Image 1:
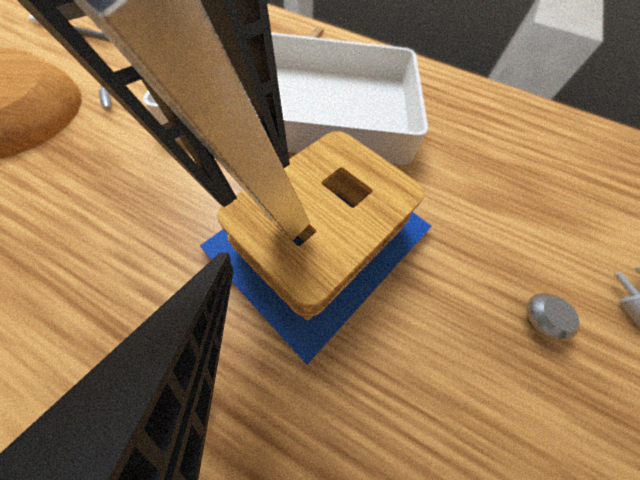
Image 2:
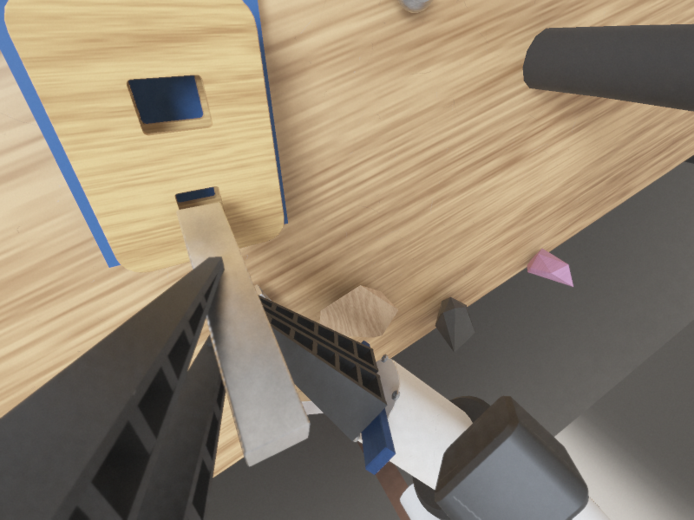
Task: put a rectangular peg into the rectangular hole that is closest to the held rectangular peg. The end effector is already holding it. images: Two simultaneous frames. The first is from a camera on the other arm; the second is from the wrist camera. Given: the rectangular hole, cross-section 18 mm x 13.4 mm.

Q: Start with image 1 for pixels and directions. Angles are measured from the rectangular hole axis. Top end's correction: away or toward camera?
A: away
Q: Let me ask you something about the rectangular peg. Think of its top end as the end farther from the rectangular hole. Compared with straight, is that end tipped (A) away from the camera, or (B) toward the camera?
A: B
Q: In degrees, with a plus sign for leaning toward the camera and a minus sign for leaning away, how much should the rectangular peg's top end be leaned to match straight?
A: -10°
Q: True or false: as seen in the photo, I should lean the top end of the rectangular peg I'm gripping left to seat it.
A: False
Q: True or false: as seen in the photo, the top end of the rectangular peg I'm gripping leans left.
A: True
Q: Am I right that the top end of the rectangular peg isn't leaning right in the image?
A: Yes
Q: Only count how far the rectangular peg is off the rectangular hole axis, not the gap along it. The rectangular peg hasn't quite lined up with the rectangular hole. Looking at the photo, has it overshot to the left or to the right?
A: It has overshot to the left.
